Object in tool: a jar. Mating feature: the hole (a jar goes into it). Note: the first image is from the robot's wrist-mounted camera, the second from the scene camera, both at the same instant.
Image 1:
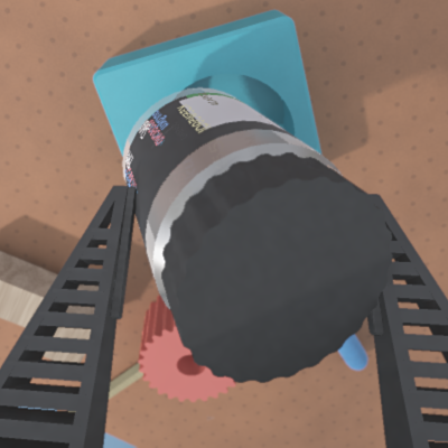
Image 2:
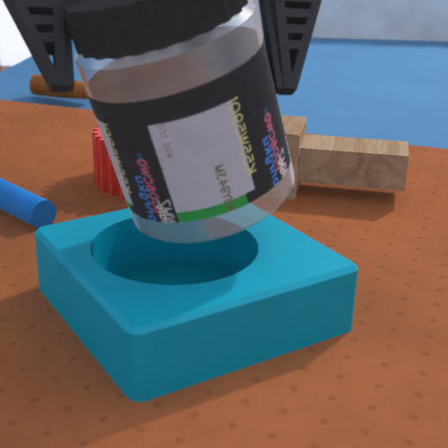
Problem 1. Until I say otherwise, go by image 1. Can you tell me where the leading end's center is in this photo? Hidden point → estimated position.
(194, 156)
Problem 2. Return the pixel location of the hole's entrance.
(226, 139)
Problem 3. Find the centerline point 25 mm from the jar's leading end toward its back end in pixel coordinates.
(218, 189)
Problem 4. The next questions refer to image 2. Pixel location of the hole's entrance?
(174, 245)
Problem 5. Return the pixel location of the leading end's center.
(213, 199)
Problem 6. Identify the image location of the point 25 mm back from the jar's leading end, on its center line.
(191, 123)
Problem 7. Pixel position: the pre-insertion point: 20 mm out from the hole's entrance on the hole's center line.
(174, 182)
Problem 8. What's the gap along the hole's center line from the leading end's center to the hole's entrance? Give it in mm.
13 mm
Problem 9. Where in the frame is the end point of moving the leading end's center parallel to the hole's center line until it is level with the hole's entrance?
(213, 240)
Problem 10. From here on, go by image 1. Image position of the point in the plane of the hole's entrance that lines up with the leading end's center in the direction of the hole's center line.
(194, 140)
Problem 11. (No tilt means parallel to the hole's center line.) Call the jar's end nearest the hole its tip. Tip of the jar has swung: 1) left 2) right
1
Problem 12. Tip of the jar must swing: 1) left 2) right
2
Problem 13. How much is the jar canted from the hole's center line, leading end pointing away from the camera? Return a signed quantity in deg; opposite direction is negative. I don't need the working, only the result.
+2
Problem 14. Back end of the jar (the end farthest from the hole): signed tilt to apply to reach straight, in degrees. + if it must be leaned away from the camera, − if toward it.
2°
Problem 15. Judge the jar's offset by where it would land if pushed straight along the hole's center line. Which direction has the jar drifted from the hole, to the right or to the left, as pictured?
It has drifted to the left.
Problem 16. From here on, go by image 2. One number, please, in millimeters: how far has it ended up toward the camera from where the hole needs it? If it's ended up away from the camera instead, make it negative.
-4 mm
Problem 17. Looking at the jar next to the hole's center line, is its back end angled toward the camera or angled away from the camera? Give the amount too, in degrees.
7° toward
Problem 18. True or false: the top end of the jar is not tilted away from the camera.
True
